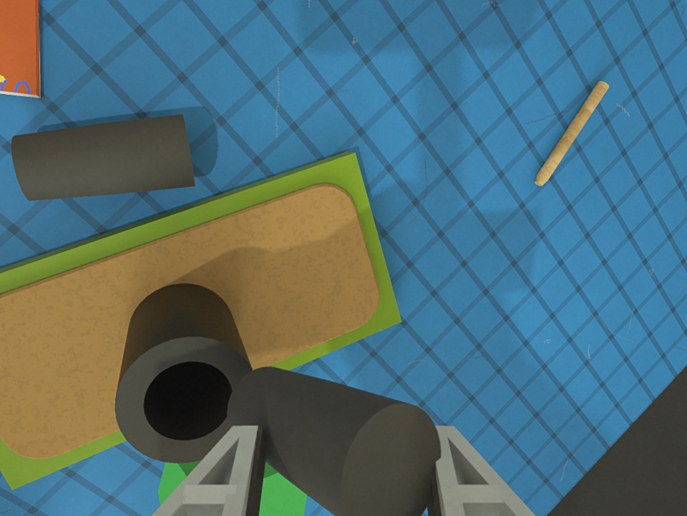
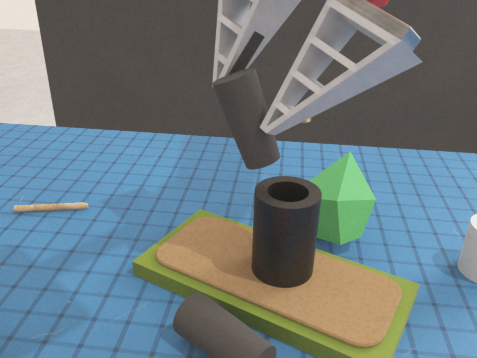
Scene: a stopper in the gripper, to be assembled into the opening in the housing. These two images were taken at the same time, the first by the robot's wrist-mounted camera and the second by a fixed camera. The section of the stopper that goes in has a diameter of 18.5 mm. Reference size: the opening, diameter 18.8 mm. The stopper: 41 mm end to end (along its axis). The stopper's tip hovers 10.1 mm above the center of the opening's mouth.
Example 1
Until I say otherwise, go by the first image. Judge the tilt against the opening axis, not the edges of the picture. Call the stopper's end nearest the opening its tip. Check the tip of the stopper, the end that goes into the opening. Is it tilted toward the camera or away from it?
Away from it

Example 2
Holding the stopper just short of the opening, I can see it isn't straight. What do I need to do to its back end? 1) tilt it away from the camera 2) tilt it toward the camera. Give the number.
1

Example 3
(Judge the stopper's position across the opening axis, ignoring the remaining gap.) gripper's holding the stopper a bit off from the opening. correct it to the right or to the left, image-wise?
to the left

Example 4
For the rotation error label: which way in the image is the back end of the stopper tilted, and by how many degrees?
Right, 20°

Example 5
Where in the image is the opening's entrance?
(189, 401)

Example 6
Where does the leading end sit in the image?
(263, 405)

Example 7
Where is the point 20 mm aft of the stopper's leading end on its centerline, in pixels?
(316, 432)

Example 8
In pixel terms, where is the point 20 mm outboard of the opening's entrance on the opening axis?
(194, 453)

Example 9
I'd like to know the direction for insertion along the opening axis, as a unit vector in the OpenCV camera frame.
[-0.32, -0.22, 0.92]

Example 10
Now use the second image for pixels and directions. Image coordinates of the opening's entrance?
(288, 191)

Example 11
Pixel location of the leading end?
(263, 161)

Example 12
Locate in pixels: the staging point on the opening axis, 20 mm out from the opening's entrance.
(291, 150)

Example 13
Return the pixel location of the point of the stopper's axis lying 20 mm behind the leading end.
(249, 120)

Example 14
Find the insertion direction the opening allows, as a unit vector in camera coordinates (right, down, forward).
[-0.02, 0.88, 0.47]

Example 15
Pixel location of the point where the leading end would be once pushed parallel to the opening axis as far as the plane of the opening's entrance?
(262, 180)

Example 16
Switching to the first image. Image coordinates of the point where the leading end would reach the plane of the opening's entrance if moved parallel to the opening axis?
(256, 384)

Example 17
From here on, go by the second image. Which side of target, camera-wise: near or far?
Far.

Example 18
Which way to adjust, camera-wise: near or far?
Near.

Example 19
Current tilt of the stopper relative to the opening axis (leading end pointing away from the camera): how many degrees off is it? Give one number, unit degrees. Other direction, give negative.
-4
